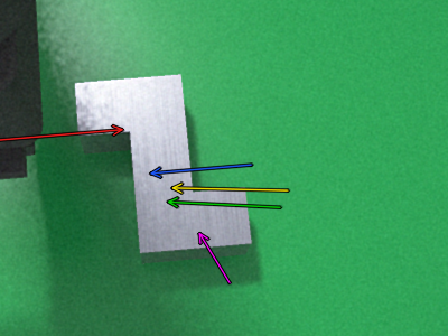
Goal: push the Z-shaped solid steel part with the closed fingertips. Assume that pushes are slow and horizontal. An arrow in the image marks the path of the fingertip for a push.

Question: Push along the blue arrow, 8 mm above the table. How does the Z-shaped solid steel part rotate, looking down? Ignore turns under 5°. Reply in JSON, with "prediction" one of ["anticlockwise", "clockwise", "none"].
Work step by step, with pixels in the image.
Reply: The push goes from (251, 164) to (151, 173).
In the image, it goes mostly left.
The center of mass is at (161, 170).
The push's line passes through the center of mass.
Pushing left, through the center of mass, slides it with almost no turn.
Answer: {"prediction": "none"}
